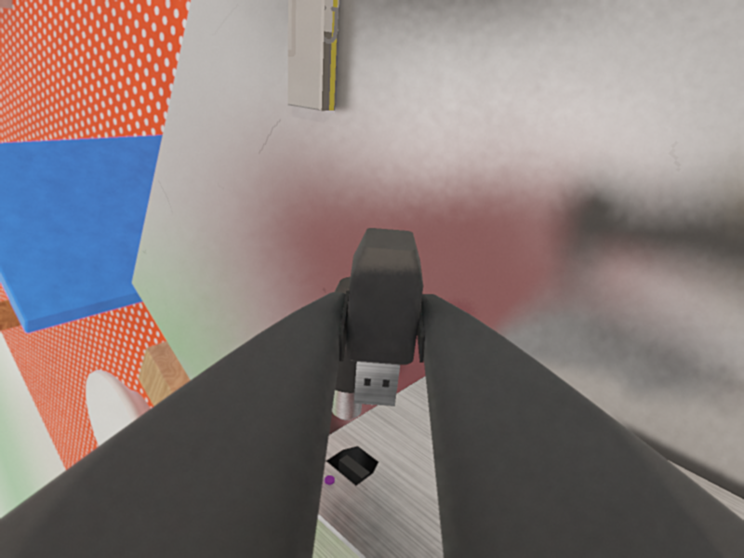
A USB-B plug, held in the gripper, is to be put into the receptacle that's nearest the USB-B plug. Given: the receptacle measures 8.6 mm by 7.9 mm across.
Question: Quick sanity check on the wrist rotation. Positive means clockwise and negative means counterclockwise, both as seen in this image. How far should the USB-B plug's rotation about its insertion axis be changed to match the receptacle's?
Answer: 42°

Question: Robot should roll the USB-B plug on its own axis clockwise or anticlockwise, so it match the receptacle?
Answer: clockwise

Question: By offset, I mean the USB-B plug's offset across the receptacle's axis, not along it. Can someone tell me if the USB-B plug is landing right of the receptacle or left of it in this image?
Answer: It's landing right of it.

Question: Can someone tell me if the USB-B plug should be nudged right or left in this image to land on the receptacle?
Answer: It should be nudged left.

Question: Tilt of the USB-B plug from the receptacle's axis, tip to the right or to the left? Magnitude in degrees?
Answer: Right, 1°

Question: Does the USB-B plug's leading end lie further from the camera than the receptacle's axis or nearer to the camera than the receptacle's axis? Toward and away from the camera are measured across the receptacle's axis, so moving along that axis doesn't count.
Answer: Further

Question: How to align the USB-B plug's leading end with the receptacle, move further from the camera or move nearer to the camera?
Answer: Nearer
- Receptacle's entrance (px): (354, 463)
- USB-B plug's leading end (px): (374, 393)
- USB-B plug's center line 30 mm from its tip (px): (387, 258)
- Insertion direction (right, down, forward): [-0.10, 0.91, 0.40]
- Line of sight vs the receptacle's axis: 46°
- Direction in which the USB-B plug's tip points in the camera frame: [-0.08, 0.89, 0.46]
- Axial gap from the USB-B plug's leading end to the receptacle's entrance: 12.4 mm
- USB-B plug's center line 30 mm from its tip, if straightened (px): (391, 255)
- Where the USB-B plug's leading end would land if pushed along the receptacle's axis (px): (369, 441)
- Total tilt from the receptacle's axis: 4°
